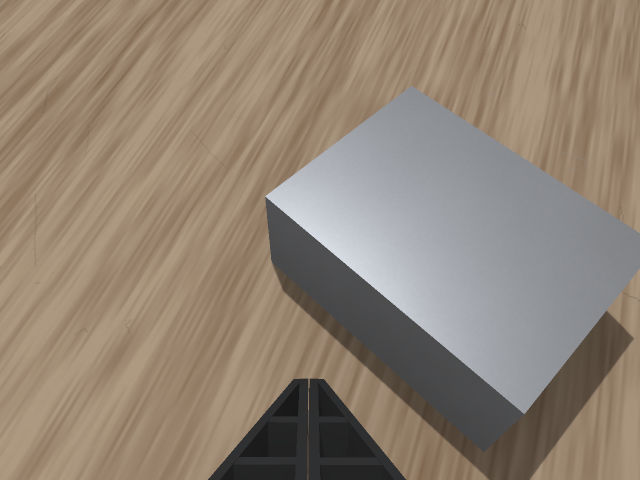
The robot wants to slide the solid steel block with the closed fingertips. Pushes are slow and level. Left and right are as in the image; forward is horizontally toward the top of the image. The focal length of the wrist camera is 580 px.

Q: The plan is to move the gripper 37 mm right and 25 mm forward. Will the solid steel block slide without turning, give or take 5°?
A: No

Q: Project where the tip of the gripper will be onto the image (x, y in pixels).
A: (465, 290)

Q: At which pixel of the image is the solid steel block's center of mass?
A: (444, 254)

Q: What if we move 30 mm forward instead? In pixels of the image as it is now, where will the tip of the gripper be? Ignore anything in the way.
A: (310, 270)
